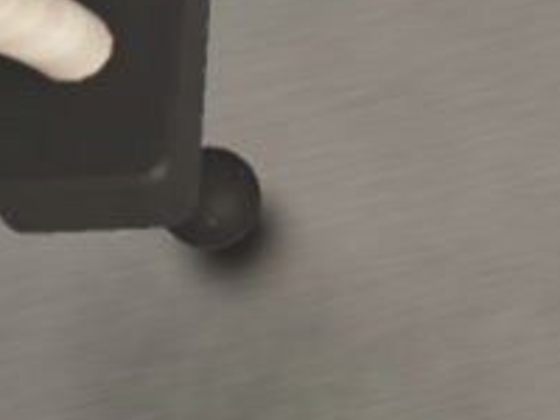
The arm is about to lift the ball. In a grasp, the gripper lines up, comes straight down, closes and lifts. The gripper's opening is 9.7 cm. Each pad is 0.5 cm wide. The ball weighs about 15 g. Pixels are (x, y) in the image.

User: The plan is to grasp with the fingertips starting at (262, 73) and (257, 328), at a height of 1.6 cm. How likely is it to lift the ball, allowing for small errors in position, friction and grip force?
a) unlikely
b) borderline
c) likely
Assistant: a
